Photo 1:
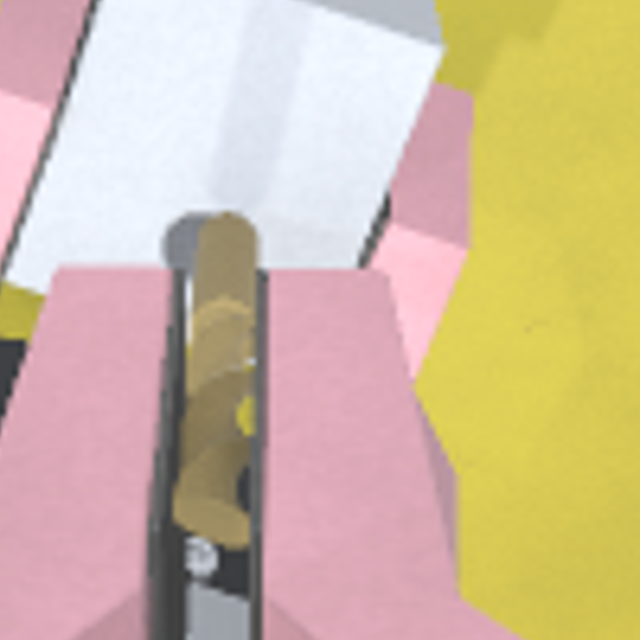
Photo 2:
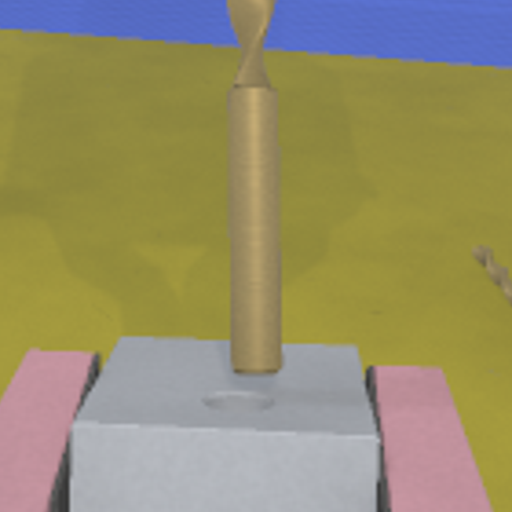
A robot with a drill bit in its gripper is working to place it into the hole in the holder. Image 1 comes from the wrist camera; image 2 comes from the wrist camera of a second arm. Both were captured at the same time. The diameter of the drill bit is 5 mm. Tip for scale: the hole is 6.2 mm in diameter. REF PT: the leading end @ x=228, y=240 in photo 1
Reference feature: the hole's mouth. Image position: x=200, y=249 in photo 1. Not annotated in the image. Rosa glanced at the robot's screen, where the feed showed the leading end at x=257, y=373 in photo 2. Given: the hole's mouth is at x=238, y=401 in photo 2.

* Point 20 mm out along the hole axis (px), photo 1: x=190, y=364
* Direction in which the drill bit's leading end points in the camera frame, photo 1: [0.06, -0.09, 0.99]
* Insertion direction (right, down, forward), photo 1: [0.07, -0.28, 0.96]
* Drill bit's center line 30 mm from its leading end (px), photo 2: x=252, y=67
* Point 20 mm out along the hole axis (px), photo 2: x=245, y=193
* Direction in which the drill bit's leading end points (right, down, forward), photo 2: [0.01, 1.00, -0.07]
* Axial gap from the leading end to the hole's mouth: 2.1 mm
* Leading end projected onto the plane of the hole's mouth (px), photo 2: x=256, y=394
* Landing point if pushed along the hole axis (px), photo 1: x=229, y=230

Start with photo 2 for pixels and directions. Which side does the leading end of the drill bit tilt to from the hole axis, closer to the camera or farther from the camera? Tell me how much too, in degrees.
Closer, 11 deg

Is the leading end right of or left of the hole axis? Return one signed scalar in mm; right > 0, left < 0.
1.7

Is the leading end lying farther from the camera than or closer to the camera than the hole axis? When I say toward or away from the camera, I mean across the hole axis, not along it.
Farther

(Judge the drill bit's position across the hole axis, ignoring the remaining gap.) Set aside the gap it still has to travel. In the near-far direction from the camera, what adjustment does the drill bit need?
Move it nearer the camera.
